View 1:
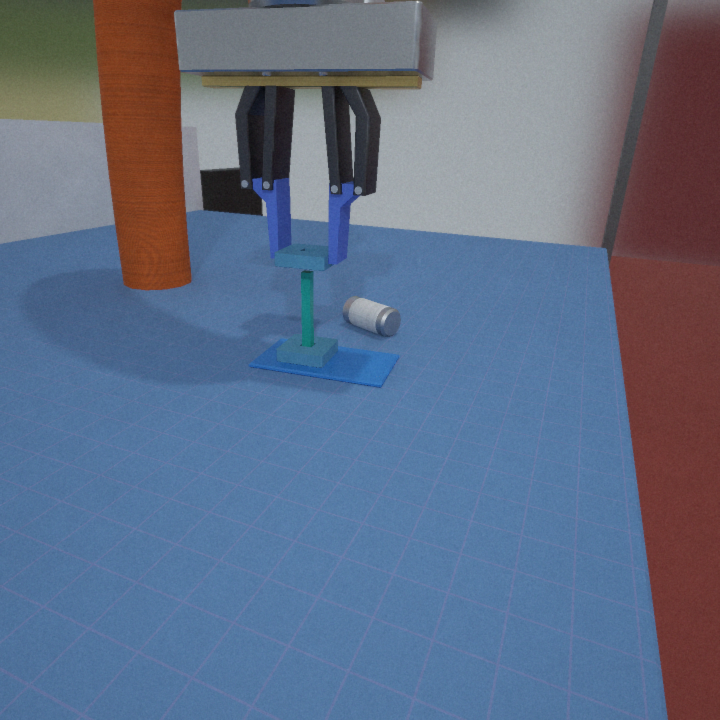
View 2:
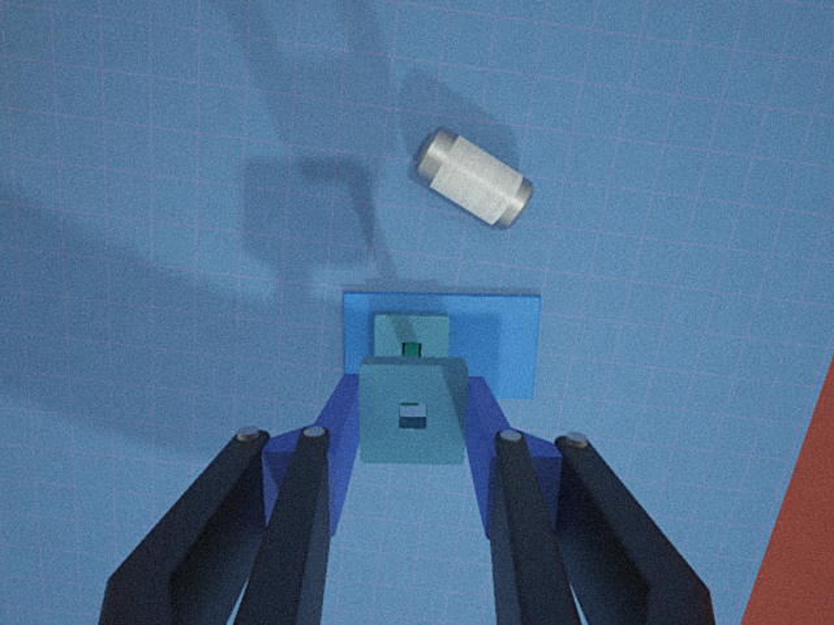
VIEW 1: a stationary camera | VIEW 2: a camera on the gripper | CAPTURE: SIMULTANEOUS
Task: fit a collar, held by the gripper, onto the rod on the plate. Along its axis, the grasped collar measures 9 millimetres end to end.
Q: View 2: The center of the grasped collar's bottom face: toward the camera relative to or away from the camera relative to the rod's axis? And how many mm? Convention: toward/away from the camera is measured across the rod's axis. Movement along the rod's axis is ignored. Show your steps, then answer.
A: View 2: leading end at (413,404), rod at (409,397)
View 1: leading end at (308,263), rod at (307,271)
Let g be the gap along the axis, d the offset away from view 2's camera, and s the offset to the right in view 2
s ≈ 1.2 mm
In view 2 it looks 2.4 mm out along the axis: 0.4 g + 0.92 d - 0.01 s = 2.4
In view 1 it looks 5.6 mm out along the axis: 0.97 g - 0.22 d - 0.09 s = 5.6
Solving: g = 5.9 mm, d = 0.1 mm
Answer: Away, 0.1 mm
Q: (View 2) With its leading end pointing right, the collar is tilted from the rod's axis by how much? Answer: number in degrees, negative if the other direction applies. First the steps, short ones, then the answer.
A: Leading end at (413,404)
10 mm back along its center line: (412,417)
If it were straight, that would be at (412,417)
The difference has a component of 0.0 px left
At about 3.12 px/mm, that's 0.0 / 3.12 = 0.0 mm
Its tail end leans asin(0.0 / 10) = 0° that way
Answer: 0
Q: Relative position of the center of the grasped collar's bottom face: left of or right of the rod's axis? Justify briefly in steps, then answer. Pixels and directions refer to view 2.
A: Leading end at (413,404), rod at (409,397)
Gap along the axis ≈ 5.9 mm
Pushed straight on, it lands at (413,397)
Its miss has a component of 3.4 px right
Scale that way ≈ 2.81 px/mm
Offset = 3.4 / 2.81 = 1.2 mm
Answer: Right
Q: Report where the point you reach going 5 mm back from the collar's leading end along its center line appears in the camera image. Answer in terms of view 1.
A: (308,255)
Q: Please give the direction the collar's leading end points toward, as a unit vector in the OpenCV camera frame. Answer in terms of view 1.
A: [-0.03, 0.92, 0.40]
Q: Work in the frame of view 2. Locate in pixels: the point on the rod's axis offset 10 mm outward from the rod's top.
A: (409,409)
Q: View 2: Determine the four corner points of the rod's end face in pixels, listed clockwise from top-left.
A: (401,388), (419,388), (418,405), (400,405)
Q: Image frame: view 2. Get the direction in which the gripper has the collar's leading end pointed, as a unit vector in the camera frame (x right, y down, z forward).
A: [0.00, -0.22, 0.97]
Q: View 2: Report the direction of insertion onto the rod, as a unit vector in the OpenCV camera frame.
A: [0.00, -0.22, 0.98]
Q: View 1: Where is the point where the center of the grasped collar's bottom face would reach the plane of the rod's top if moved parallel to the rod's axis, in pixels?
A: (308,271)
